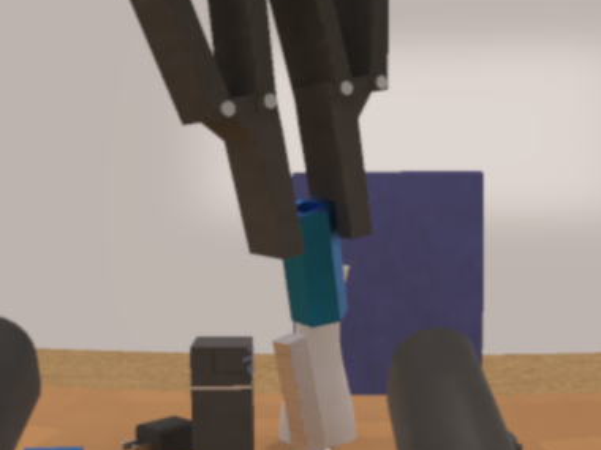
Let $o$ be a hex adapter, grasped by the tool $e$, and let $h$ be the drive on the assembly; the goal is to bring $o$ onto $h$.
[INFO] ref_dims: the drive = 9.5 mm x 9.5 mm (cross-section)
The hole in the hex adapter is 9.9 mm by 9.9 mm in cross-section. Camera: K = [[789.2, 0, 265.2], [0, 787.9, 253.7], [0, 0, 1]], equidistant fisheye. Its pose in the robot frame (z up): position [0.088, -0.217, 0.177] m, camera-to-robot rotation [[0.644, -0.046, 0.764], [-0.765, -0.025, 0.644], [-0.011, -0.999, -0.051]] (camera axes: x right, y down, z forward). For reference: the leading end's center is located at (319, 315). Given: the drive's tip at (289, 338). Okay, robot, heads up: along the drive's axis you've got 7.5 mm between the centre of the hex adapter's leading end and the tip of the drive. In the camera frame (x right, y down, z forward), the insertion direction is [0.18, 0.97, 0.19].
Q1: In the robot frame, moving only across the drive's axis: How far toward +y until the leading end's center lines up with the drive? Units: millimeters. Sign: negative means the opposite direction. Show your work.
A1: Move to the right ≈ -12.4 mm, along [0.62, -0.77, 0.17]
Move further from the camera ≈ 2.9 mm, along [0.76, 0.64, 0.14]
y: -12.4 × -0.77 + 2.9 × 0.64 = 11.4 mm
=> 11.4
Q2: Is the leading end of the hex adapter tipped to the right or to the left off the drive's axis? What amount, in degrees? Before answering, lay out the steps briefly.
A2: Leading end at (319, 315)
30 mm back along its center line: (309, 237)
If it were straight, that would be at (305, 234)
The difference has a component of 3.1 px to the right
At about 2.85 px/mm, that's 3.1 / 2.85 = 1.1 mm
Its tail end leans asin(1.1 / 30) = 2° that way, so its leading end points to the left
=> 2° left
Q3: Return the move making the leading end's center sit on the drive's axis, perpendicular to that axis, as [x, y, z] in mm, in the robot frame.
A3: [-5.4, 11.3, -1.7]
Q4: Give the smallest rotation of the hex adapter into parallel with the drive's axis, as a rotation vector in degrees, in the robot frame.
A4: [-8, 6, -2]
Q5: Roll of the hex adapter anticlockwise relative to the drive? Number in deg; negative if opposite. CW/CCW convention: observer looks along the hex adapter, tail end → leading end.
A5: 0
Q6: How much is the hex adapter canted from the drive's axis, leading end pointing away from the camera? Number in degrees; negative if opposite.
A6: 10
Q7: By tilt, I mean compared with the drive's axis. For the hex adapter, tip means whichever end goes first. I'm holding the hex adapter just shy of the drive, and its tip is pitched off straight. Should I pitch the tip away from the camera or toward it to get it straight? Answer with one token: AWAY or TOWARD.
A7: TOWARD
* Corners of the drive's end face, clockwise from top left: (271, 341), (290, 332), (307, 335), (288, 344)
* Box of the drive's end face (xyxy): [271, 332, 307, 344]
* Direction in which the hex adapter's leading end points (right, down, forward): [0.14, 0.93, 0.35]
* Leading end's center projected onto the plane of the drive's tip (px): (323, 334)
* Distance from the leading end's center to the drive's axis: 12.7 mm
